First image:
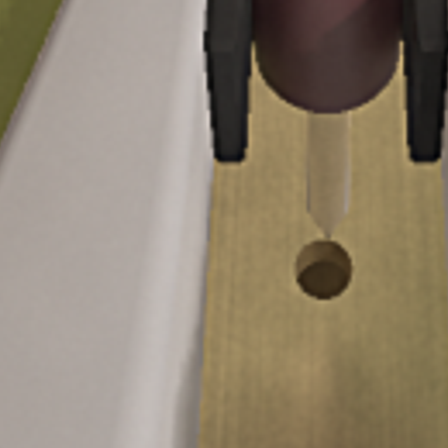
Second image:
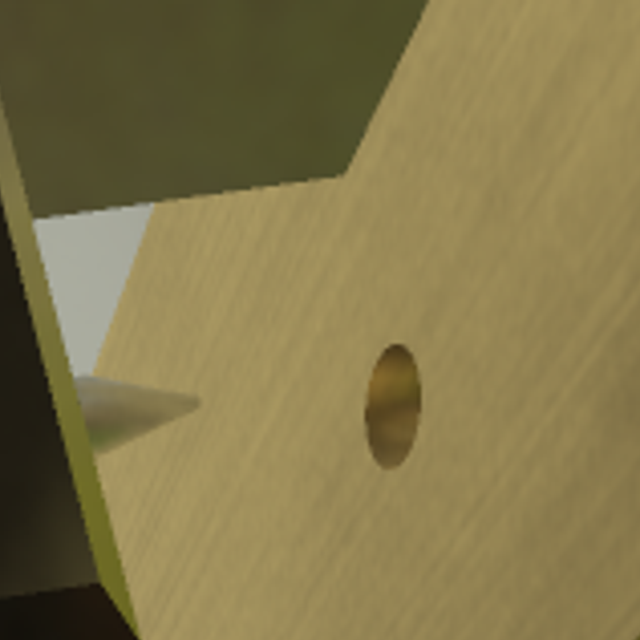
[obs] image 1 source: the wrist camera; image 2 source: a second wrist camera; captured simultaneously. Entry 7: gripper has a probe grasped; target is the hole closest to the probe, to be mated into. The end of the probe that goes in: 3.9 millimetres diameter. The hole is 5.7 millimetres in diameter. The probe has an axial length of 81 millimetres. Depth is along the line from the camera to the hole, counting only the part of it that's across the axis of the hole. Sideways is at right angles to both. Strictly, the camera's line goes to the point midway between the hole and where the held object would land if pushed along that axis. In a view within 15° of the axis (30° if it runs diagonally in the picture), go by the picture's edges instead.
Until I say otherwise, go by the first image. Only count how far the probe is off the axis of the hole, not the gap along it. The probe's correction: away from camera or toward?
Away from the camera.
